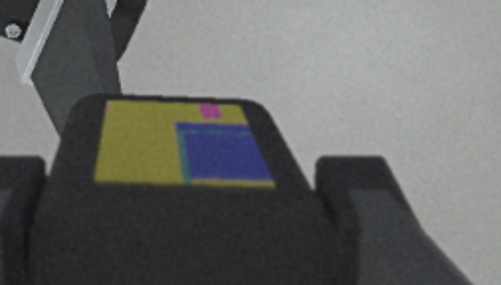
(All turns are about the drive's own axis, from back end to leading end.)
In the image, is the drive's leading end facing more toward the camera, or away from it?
Away

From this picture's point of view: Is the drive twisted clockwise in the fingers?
Yes
